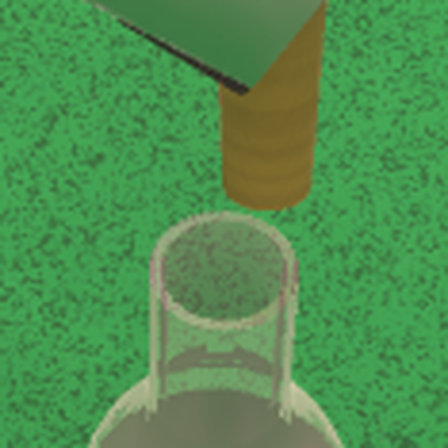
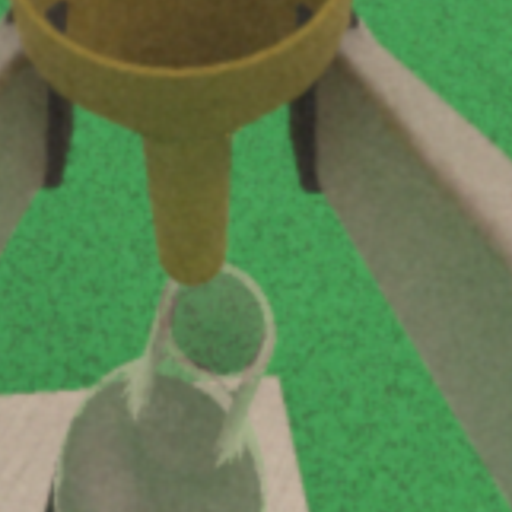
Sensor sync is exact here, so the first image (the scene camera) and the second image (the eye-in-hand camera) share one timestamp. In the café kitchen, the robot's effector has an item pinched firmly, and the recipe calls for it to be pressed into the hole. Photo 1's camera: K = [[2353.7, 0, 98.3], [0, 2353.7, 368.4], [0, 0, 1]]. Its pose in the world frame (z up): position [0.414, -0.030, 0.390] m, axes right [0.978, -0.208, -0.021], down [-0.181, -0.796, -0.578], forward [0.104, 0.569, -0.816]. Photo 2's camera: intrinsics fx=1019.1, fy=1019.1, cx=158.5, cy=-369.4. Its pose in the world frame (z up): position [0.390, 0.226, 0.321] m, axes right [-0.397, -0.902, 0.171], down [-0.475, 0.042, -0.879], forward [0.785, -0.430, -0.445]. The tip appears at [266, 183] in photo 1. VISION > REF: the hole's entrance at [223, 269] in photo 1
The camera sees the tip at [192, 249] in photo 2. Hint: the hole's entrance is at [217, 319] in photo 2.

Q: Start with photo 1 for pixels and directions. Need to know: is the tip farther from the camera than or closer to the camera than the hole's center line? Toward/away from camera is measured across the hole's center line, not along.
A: Farther

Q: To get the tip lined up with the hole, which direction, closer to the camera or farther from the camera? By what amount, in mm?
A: Closer, 5.5 mm

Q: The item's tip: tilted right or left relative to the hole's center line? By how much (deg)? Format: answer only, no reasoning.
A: Right, 2 degrees

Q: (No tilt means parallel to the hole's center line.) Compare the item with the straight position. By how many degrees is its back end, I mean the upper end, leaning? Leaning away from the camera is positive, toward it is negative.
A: +12°

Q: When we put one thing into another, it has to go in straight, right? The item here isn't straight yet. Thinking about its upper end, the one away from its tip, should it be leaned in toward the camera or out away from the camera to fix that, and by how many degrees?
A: In toward the camera, 12 degrees.

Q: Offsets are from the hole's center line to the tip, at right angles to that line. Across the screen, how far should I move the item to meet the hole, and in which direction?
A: 5.0 mm to the left

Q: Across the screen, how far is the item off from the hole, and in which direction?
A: 5.0 mm to the right

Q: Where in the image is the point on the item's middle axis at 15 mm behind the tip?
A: [269, 86]

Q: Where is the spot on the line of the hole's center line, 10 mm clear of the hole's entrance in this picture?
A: [225, 221]

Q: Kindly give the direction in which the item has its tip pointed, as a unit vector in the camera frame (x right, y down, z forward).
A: [0.03, 0.74, 0.67]

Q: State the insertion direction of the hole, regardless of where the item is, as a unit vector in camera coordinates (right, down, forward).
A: [0.02, 0.58, 0.82]

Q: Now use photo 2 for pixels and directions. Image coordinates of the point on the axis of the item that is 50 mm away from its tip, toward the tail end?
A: [183, 46]

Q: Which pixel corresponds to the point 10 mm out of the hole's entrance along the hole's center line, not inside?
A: [229, 283]

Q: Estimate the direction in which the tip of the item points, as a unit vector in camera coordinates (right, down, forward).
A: [0.04, 0.87, 0.50]

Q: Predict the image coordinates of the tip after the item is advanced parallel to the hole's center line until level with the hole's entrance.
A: [179, 289]

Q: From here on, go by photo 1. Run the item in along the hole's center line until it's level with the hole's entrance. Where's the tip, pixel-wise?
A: [263, 238]
